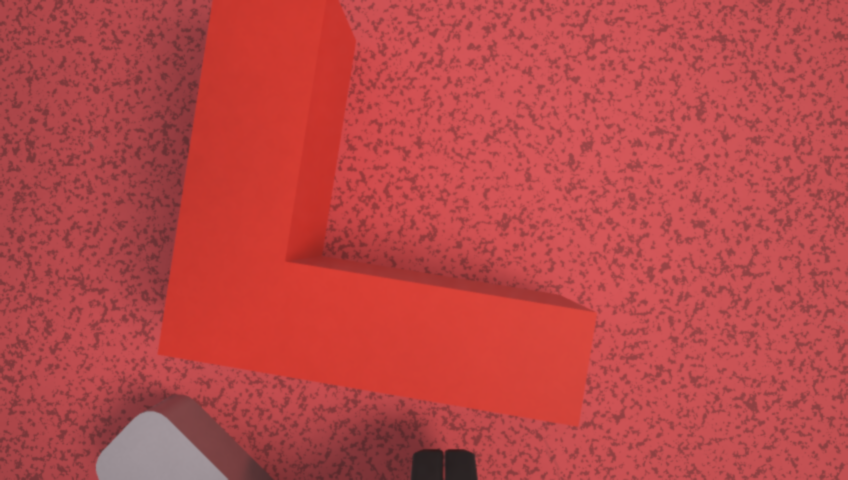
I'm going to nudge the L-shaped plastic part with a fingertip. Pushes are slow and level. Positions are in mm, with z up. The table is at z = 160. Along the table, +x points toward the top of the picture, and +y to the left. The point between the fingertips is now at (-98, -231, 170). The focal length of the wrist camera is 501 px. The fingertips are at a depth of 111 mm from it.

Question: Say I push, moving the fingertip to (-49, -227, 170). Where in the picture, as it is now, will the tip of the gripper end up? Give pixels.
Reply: (423, 243)

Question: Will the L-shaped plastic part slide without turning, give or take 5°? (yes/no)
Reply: no

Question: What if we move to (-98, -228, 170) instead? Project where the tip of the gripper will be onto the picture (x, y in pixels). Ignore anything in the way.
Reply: (427, 465)

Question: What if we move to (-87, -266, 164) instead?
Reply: (594, 407)
